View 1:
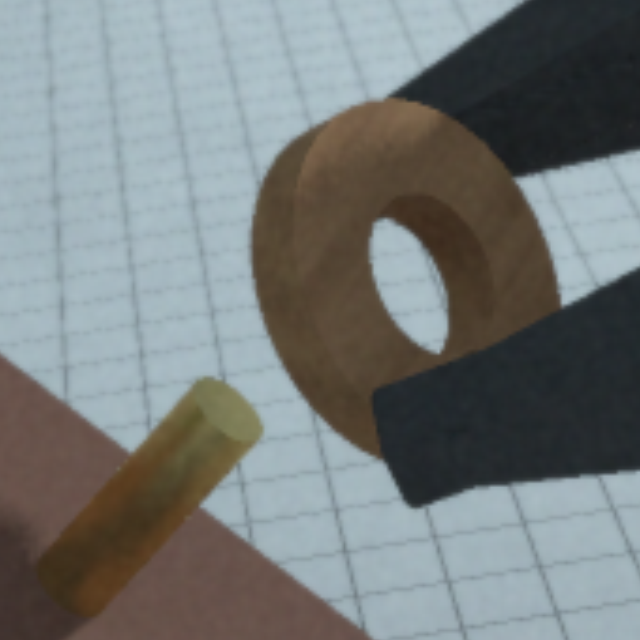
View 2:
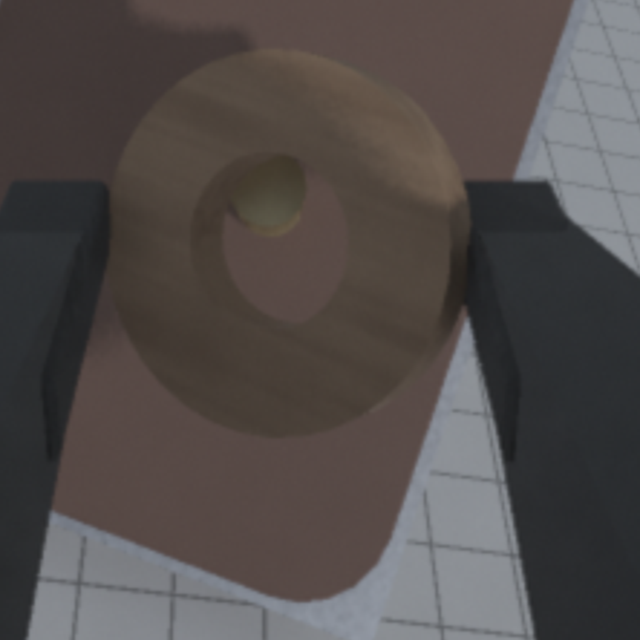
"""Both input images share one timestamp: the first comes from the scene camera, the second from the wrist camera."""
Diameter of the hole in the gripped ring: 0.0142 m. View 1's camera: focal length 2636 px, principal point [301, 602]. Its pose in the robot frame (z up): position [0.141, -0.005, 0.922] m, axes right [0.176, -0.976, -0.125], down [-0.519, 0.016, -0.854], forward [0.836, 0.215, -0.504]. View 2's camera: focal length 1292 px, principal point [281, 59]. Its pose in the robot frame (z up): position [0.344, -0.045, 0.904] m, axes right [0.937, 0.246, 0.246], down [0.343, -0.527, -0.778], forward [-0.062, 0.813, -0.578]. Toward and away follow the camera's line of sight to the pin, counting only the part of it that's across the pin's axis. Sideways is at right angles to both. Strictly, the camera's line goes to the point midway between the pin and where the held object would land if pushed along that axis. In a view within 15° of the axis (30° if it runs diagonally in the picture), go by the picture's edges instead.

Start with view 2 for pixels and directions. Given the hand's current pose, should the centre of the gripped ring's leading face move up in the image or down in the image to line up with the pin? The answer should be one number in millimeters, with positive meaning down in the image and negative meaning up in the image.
-5.5
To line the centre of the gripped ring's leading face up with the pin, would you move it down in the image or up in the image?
up
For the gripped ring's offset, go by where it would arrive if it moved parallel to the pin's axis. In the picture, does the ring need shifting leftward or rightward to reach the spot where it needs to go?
It needs shifting leftward.
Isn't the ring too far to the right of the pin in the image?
Yes
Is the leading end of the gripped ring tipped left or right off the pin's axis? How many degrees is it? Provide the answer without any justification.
right, 26 degrees
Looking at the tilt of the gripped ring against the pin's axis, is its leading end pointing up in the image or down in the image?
up
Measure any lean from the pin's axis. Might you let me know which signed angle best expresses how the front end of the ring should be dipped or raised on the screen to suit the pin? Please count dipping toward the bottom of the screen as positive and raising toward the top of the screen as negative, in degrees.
+5°
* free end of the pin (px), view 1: [228, 409]
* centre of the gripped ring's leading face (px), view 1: [387, 294]
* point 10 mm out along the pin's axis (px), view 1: [297, 332]
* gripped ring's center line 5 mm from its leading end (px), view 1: [428, 276]
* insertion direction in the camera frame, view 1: [-0.60, 0.62, 0.51]
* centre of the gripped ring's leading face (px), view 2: [296, 237]
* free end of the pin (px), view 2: [268, 187]
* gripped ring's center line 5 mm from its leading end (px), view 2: [270, 240]
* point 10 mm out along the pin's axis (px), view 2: [266, 178]
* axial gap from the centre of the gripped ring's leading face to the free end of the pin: 15.9 mm
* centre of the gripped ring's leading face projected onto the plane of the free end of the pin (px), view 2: [294, 244]
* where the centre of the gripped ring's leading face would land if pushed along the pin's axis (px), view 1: [276, 416]
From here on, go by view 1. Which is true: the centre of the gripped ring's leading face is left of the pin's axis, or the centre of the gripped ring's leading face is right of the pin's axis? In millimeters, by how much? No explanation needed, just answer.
right, 3.5 mm
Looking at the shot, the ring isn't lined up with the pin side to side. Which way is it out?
Right
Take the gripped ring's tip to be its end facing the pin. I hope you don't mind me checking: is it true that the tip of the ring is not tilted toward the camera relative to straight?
Yes
